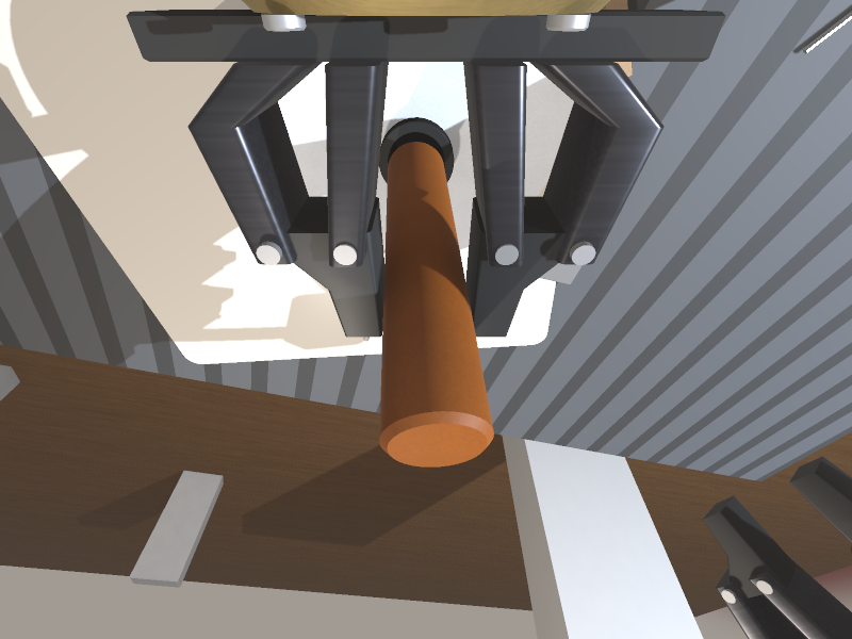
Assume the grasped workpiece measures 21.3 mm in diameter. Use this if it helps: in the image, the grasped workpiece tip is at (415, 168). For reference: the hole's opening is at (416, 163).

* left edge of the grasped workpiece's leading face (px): (391, 167)
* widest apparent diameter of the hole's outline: 59 px
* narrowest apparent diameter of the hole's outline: 57 px
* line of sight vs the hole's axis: 18°
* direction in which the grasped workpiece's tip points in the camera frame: [-0.05, -0.73, 0.68]
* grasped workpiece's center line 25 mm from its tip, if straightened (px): (414, 194)
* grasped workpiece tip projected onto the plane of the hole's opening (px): (416, 162)
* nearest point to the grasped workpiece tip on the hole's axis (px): (416, 169)
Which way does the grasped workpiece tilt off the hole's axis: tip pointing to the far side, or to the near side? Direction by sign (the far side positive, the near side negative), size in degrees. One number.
-7
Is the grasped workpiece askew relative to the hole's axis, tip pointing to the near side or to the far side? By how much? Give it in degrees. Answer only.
7° to the near side
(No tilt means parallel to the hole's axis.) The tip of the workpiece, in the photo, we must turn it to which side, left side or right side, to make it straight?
right
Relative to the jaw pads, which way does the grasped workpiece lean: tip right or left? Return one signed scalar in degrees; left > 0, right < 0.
+3
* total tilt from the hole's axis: 8°
